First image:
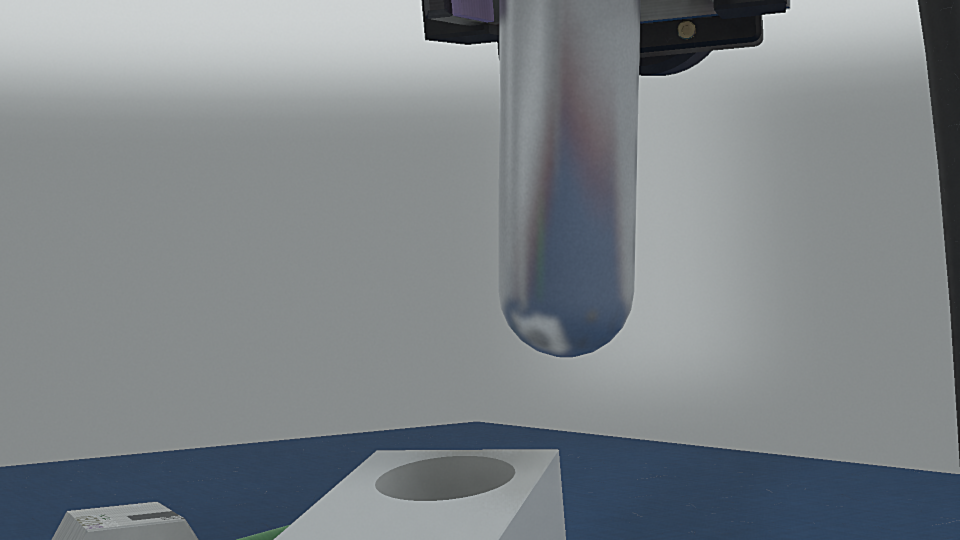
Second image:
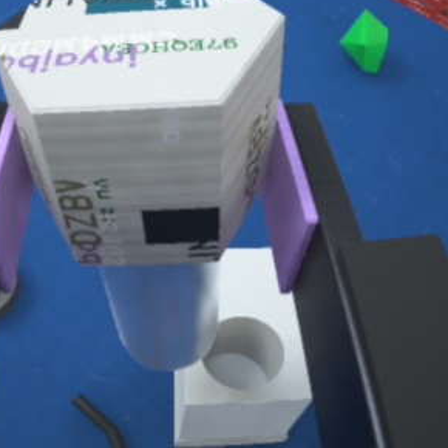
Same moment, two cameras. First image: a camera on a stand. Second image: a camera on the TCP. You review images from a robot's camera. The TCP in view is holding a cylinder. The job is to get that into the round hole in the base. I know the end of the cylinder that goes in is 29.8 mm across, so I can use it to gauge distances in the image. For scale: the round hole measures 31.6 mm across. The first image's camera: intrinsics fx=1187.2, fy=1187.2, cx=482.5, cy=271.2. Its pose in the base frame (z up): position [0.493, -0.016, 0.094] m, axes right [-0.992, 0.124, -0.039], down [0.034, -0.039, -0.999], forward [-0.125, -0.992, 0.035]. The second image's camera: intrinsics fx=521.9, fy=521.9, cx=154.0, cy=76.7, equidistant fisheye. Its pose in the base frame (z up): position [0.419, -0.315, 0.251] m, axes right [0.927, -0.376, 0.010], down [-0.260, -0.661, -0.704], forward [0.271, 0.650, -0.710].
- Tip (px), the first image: (565, 354)
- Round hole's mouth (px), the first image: (445, 477)
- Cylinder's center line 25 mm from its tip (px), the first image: (566, 242)
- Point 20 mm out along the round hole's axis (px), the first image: (437, 390)
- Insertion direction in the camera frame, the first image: [0.09, 0.99, 0.14]
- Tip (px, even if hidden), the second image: (170, 342)
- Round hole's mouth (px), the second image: (243, 351)
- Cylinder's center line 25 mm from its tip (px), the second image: (166, 307)
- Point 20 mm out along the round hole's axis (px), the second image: (251, 327)
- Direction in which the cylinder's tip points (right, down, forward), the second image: [0.07, 0.80, 0.59]
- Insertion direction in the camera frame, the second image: [-0.01, 0.82, 0.57]
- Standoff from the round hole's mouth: 25 mm
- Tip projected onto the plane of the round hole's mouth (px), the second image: (168, 372)
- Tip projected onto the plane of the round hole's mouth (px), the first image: (574, 465)
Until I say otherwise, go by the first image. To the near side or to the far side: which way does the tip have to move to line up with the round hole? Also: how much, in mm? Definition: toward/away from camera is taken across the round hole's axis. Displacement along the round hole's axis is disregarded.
0 mm
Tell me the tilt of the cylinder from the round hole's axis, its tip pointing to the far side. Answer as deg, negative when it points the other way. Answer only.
0
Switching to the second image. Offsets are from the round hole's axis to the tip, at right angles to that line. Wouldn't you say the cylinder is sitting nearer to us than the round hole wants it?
Yes
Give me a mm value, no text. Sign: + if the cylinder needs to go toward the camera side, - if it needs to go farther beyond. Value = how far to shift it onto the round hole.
-14
